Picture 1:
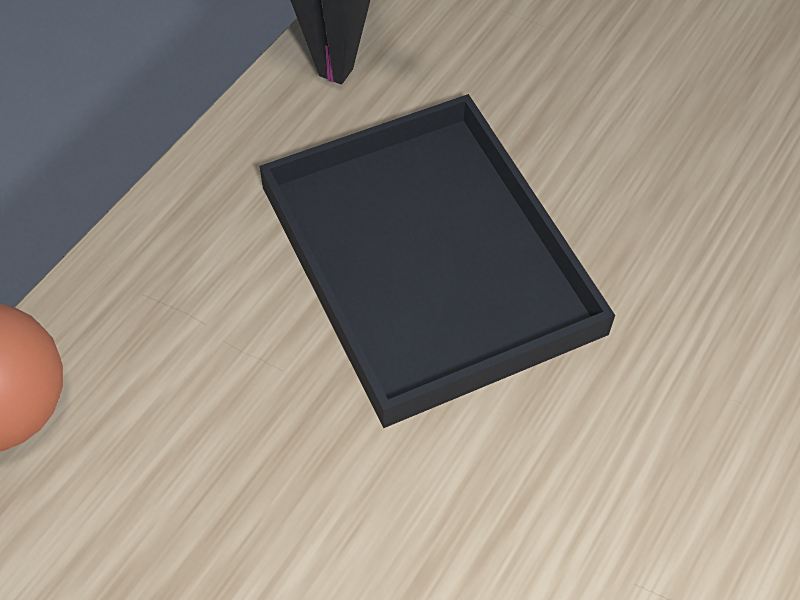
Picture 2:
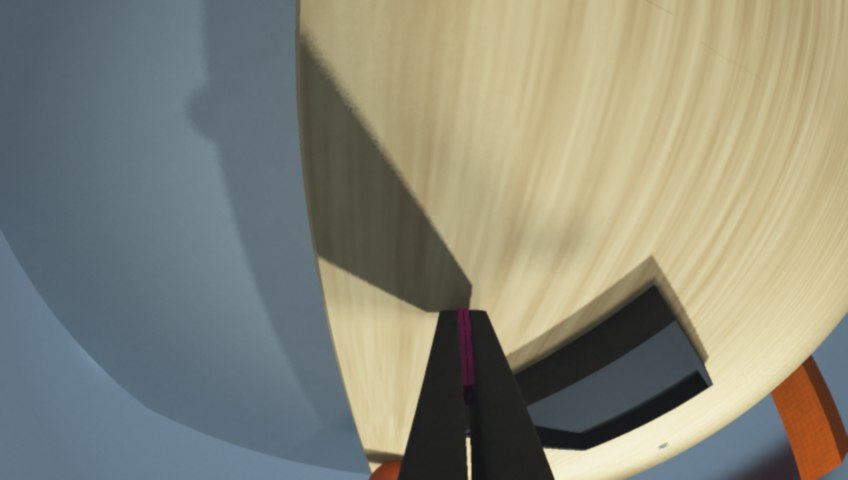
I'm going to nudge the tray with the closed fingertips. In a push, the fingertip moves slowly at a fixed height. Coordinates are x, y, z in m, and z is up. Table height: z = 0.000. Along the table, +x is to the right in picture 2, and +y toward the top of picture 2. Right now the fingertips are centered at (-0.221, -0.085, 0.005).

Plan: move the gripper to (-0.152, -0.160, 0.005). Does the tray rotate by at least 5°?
Yes
